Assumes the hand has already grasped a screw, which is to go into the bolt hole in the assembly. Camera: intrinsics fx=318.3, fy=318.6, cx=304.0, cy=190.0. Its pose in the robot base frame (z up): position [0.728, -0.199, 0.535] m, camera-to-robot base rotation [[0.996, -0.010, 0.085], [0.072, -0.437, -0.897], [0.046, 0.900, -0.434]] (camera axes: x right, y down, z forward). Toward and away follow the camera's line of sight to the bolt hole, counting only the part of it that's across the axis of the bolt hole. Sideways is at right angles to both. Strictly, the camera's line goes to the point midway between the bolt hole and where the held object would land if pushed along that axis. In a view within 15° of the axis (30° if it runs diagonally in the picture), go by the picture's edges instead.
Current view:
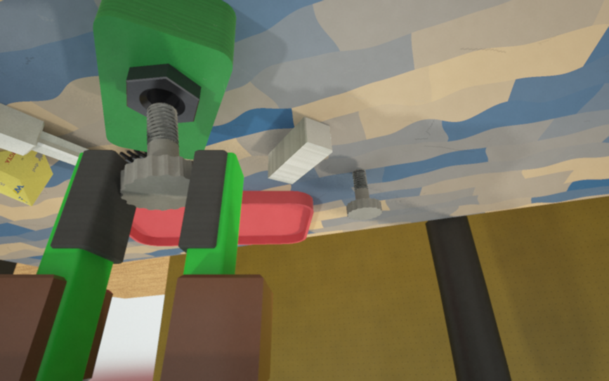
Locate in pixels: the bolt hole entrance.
(162, 103)

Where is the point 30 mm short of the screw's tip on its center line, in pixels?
(164, 186)

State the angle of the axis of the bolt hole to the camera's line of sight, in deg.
52°

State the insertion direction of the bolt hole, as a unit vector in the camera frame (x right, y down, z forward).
[-0.05, -0.90, 0.43]

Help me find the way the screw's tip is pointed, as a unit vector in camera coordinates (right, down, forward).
[-0.21, -0.88, 0.42]

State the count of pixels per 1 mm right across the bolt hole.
3.1

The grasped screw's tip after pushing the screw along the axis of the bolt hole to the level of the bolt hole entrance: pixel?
(163, 103)

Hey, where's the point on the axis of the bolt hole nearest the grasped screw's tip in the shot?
(161, 111)

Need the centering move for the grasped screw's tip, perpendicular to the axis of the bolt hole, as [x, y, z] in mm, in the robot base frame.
[-0.3, 0.0, 0.0]

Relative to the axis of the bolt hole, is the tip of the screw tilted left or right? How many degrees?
left, 9°

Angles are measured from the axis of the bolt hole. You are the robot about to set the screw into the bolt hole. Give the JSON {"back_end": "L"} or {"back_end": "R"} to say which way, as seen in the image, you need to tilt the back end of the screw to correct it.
{"back_end": "L"}

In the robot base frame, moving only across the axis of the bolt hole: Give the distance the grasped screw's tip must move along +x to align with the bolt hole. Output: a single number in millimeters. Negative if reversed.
-0.3

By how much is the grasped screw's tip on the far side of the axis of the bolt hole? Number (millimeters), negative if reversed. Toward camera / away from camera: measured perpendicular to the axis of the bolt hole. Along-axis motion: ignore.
-0.2

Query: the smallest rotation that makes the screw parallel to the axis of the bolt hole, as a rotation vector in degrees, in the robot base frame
[0, -10, 0]
